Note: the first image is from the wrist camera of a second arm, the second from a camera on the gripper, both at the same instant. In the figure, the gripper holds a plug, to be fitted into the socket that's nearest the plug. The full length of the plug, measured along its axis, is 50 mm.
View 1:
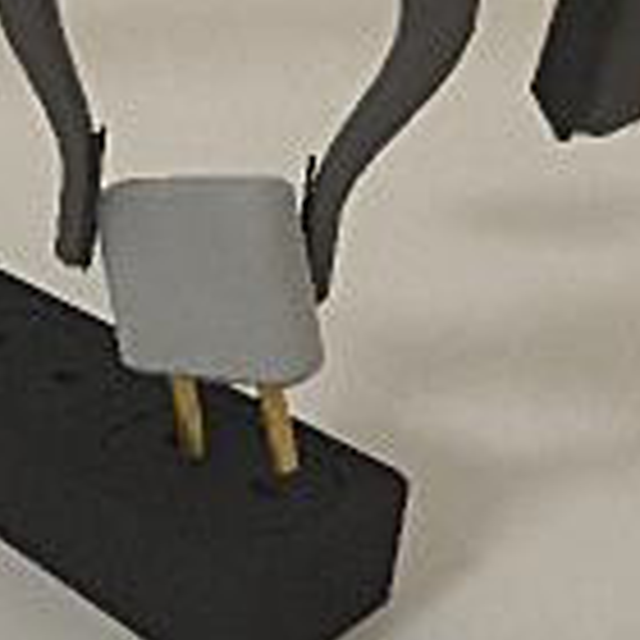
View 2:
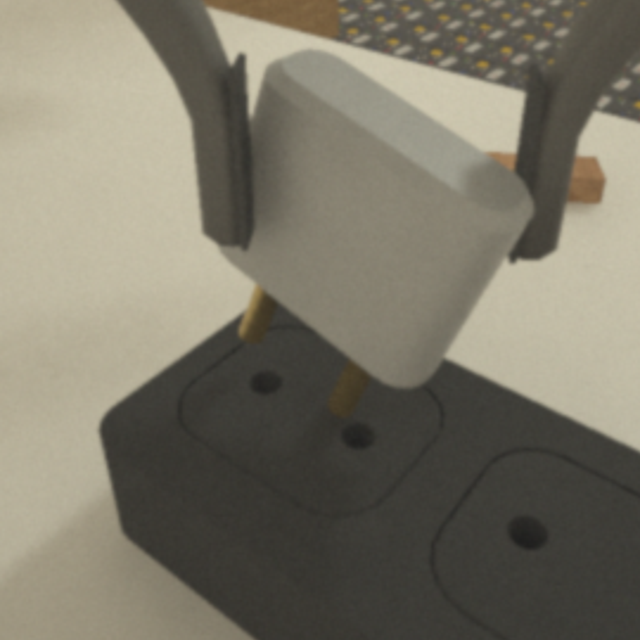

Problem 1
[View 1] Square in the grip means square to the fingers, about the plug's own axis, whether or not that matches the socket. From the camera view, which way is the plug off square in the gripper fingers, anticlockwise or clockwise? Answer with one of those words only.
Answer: clockwise
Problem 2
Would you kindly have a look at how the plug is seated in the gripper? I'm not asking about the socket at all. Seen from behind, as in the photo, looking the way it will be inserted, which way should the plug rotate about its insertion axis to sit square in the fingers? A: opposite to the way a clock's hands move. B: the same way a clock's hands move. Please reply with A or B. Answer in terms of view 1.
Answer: A
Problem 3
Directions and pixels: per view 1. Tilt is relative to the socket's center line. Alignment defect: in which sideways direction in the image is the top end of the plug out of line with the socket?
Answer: Left
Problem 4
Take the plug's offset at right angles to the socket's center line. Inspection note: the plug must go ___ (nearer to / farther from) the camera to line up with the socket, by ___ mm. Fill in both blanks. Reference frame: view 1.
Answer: Farther from, 4.5 mm
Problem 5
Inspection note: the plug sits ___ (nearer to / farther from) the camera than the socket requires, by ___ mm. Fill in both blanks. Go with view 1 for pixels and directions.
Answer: Nearer to, 4.5 mm
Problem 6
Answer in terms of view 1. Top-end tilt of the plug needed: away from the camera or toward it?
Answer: The top end needs tilting 6.9° toward the camera.
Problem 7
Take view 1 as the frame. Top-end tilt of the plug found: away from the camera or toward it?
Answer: The top end is tilted 6.9° away from the camera.
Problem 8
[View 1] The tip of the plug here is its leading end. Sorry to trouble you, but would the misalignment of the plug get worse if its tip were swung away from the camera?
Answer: No
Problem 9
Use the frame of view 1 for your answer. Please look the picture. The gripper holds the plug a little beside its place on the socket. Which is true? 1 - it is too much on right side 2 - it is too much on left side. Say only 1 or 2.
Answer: 1
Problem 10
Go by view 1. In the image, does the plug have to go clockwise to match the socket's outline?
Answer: Yes.
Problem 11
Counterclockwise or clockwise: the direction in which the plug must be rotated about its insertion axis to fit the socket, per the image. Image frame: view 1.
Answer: clockwise
